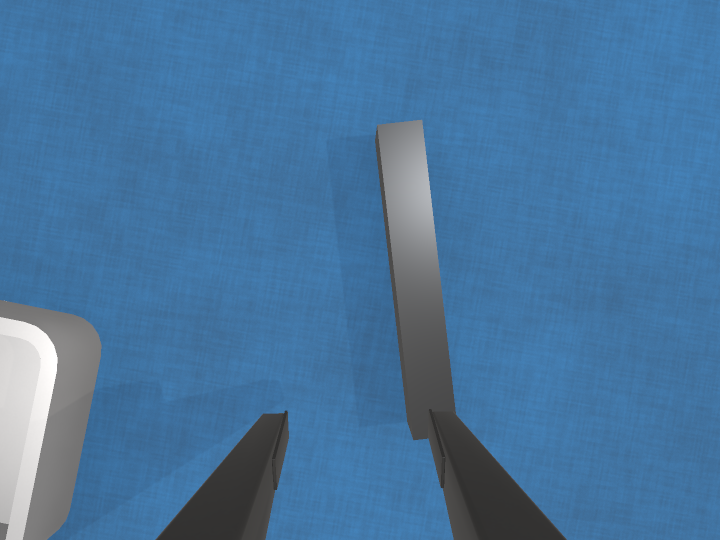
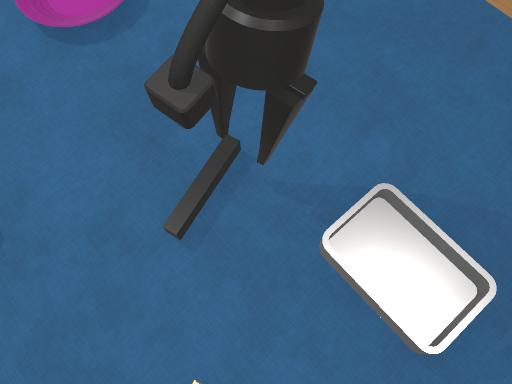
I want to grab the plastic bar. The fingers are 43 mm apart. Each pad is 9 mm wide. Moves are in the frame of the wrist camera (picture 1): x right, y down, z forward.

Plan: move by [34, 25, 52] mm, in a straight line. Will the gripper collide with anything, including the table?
No
